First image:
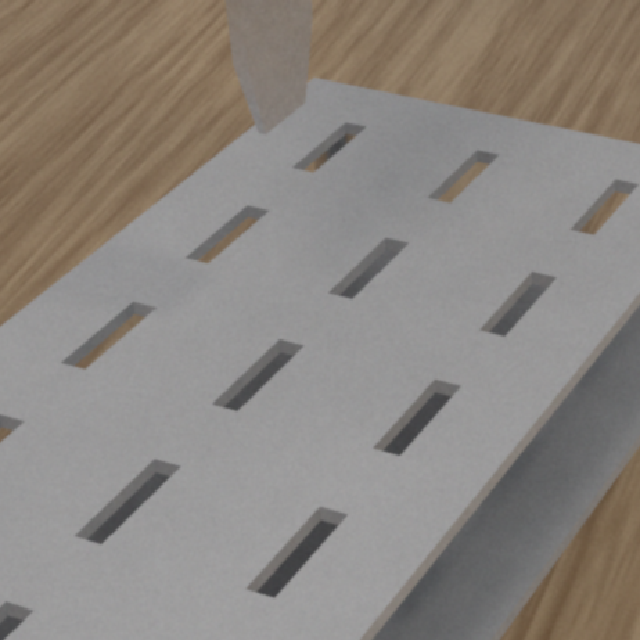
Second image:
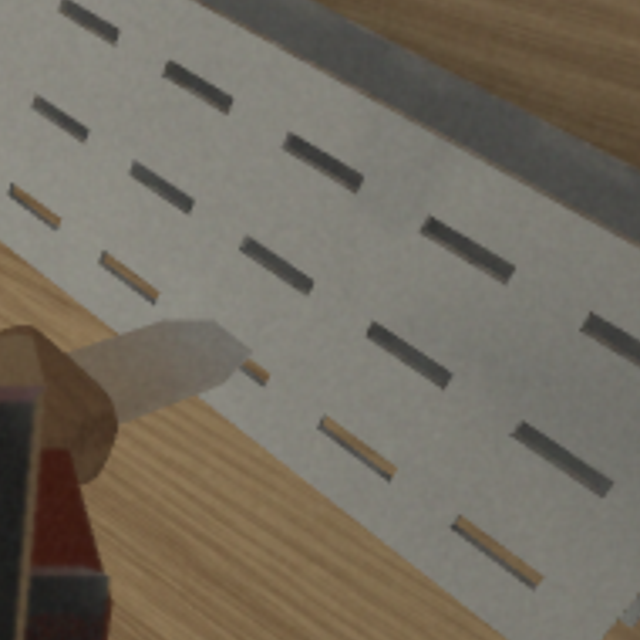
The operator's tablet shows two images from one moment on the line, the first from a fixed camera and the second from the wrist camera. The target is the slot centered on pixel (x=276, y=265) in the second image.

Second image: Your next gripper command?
Swing the grasped scraper's rear end 2.4 deg toward the bottom of the picture, pivoting on its tip. Move the grasped scraper 7 mm toward the top of the picture and 7 mm further from the camera. Then slide it straight in.
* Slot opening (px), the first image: (259, 374)
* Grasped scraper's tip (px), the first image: (282, 117)
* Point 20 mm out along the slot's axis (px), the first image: (245, 190)
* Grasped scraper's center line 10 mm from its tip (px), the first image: (271, 20)
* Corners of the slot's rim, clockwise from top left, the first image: (211, 404), (279, 339), (304, 345), (237, 411)
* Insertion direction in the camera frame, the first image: [0.01, 0.85, 0.53]
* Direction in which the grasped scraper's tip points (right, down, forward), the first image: [0.05, 0.84, 0.53]
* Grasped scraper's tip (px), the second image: (231, 337)
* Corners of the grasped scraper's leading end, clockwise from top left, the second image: (212, 319), (253, 351), (250, 356), (210, 323)
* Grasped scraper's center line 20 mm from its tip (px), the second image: (127, 375)
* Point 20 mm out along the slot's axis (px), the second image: (186, 301)
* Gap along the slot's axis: 23 mm
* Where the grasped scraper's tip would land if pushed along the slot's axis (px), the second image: (334, 292)
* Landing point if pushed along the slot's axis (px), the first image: (294, 323)
